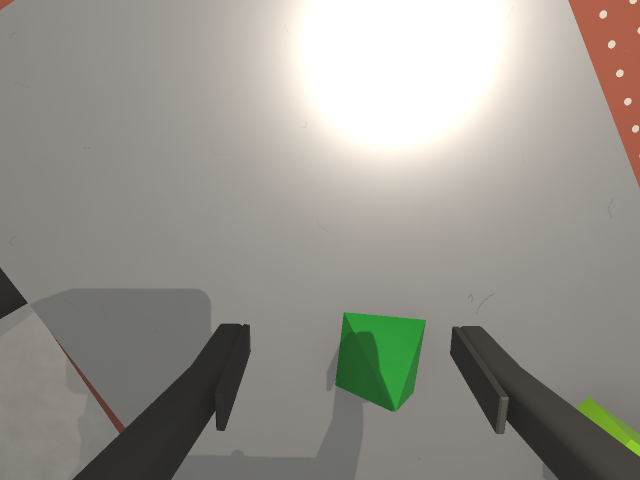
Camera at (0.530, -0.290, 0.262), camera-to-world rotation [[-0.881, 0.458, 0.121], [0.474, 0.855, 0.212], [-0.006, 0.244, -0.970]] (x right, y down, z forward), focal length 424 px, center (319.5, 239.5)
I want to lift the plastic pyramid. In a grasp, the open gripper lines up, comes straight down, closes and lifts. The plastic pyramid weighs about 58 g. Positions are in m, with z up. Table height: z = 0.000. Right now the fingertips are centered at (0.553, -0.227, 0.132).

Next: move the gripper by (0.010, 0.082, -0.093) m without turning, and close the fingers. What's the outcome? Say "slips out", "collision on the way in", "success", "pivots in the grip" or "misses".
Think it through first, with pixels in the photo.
Open fingertips: (331, 383) and (445, 384)
Their height above the table: 0.039 m
Way in: clear.
The fingers overlap it by 0.021 m from their tips.
Width at the pads: 0.021 m
Once gripped, the pads press on it about 25° from head-on.
Weight: about 58 g
Center of mass: (382, 365), 0.002 m horizontally from the middle of where it's gripped
The pads can hold that.
Answer: success
